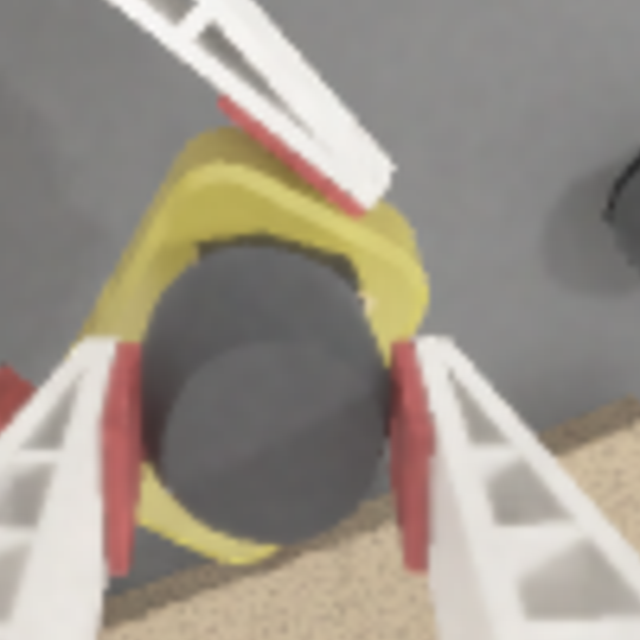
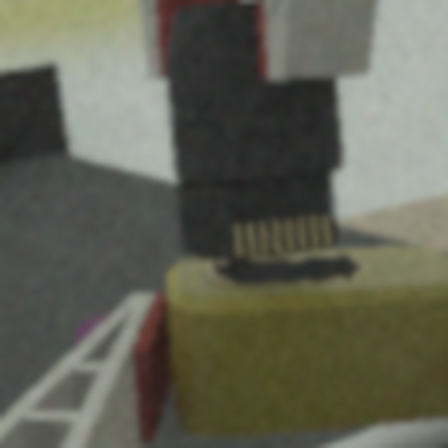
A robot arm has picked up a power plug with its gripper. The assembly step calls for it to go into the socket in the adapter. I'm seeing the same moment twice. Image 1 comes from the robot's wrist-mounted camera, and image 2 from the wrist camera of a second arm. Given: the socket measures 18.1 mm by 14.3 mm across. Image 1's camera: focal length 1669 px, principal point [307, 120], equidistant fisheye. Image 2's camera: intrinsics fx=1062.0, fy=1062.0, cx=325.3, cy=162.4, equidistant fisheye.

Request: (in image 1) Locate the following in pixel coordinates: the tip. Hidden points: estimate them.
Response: [248, 322]
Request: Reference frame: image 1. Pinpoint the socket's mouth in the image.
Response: [254, 346]
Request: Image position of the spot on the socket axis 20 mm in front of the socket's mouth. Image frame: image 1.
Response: [253, 431]
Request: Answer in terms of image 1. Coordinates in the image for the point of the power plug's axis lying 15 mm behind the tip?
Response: [260, 380]
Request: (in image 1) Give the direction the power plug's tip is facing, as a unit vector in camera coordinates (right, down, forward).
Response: [-0.10, -0.21, 0.97]
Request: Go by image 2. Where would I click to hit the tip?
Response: [266, 249]
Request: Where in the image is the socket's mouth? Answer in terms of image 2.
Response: [288, 270]
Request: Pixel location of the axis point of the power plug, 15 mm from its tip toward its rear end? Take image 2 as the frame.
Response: [255, 123]
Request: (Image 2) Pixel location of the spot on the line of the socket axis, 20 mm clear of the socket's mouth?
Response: [283, 106]
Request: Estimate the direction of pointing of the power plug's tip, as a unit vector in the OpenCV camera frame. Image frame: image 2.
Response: [0.09, 0.99, 0.06]
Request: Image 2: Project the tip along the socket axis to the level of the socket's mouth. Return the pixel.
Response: [267, 275]
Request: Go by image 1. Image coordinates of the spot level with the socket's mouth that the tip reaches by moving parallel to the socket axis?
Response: [248, 311]
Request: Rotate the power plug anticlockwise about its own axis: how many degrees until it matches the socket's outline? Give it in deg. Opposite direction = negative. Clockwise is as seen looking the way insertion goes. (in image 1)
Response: -11
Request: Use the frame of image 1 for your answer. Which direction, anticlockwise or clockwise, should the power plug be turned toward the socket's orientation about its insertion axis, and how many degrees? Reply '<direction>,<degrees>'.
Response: clockwise,11
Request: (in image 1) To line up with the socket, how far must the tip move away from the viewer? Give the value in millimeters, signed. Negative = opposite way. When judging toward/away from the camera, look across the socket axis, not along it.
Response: +3.5
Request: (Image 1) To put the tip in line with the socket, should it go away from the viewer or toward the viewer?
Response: Away
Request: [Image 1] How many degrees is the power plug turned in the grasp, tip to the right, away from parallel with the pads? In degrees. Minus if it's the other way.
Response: -4
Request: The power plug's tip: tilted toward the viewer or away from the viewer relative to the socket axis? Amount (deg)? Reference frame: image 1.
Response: 1° away
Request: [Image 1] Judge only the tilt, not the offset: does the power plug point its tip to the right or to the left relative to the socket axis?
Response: Left
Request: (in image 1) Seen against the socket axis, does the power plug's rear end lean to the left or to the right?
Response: Right
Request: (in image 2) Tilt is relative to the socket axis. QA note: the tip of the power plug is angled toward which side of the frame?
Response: Right
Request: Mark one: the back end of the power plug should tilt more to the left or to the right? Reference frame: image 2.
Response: right
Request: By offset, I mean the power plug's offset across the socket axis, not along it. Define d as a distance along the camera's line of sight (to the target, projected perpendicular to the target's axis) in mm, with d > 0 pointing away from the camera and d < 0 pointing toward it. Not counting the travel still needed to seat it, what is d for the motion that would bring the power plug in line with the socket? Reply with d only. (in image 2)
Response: 2.5
